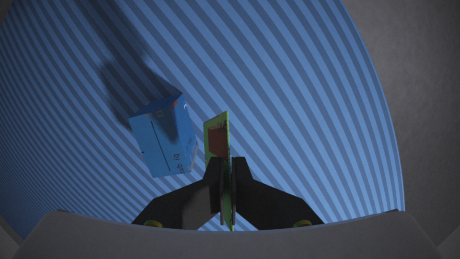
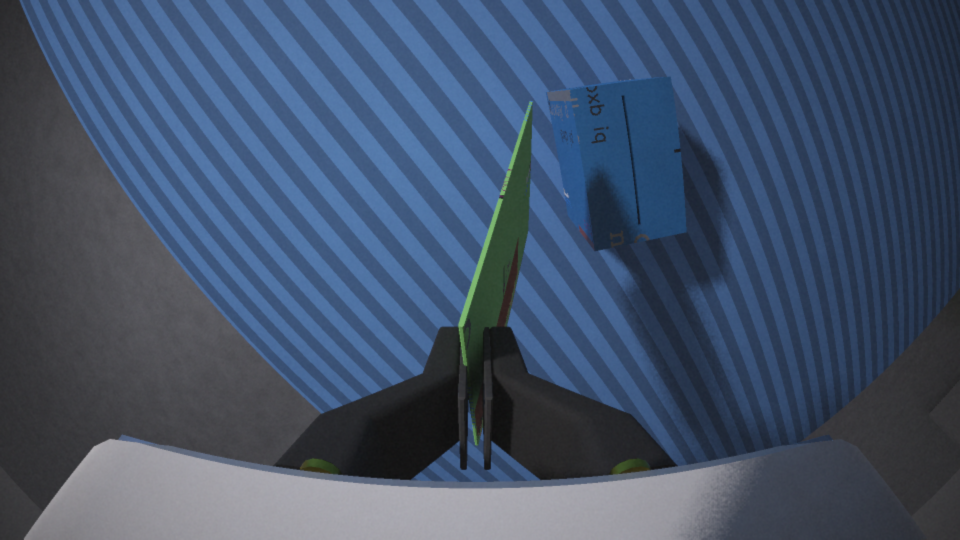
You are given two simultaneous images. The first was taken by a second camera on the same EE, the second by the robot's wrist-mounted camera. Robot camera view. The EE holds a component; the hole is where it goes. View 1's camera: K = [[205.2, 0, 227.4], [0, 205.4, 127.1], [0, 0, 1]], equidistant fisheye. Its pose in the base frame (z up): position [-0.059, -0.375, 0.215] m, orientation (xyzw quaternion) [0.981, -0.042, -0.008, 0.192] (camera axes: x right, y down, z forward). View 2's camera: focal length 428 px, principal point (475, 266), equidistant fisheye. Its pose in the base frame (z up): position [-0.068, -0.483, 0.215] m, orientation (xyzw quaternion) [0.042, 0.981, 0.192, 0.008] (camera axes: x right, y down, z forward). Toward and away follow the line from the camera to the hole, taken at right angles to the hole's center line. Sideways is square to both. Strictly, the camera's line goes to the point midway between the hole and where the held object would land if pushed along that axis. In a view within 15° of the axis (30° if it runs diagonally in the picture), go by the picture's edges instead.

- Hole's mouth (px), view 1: (160, 147)
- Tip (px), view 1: (205, 155)
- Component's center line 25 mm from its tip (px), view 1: (209, 159)
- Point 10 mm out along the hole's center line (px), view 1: (157, 152)
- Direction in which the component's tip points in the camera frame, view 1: [-0.23, 0.04, 0.97]
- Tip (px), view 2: (529, 172)
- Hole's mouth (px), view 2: (632, 162)
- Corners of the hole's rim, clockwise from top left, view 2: (622, 98), (624, 98), (640, 222), (638, 223)
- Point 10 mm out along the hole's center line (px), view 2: (641, 166)
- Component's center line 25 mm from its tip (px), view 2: (518, 217)
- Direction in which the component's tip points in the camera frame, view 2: [0.23, -0.70, 0.67]
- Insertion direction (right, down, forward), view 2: [0.00, -0.38, 0.93]
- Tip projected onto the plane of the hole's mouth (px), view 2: (523, 164)
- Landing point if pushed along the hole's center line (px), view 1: (207, 145)
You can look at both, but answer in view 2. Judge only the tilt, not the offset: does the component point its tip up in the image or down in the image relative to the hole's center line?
Up
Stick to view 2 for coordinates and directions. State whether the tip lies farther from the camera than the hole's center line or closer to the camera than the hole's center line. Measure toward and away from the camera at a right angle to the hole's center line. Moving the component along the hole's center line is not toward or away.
Closer
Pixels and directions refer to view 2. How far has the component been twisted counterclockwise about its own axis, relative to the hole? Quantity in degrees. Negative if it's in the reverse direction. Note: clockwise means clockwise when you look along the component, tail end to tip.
-13
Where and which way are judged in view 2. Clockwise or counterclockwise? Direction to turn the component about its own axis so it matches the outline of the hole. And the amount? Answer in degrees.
13° counterclockwise
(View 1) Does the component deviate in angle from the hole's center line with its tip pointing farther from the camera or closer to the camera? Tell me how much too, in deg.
27° farther
